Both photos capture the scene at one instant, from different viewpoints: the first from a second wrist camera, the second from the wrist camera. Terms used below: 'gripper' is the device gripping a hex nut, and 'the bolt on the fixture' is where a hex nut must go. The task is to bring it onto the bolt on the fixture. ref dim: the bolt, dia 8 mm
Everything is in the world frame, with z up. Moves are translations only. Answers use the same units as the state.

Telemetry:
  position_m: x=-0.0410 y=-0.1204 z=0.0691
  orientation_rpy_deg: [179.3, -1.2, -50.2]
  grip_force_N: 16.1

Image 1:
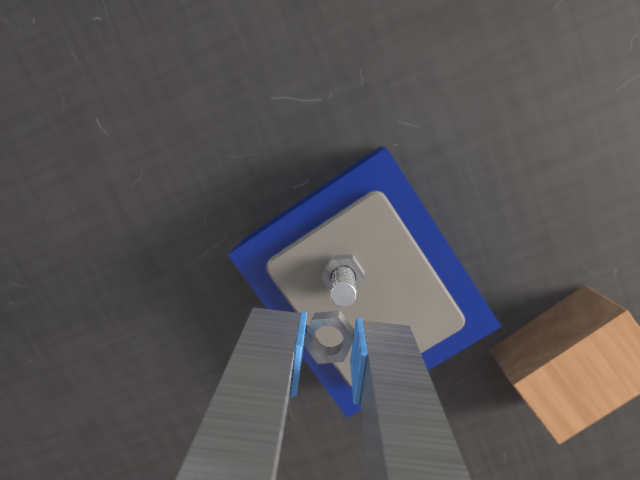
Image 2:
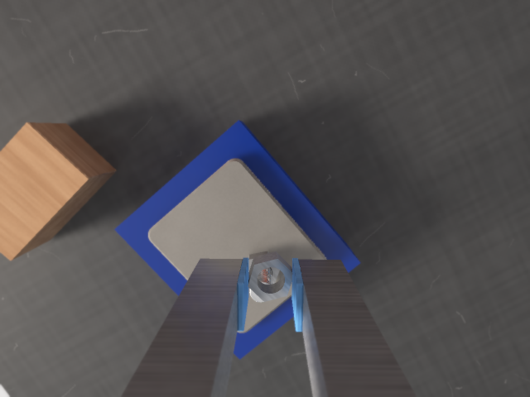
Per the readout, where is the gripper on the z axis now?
0.0691
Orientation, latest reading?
[179.3, -1.2, -50.2]
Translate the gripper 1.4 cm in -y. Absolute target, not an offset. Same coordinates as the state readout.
x=-0.0410 y=-0.1344 z=0.0691
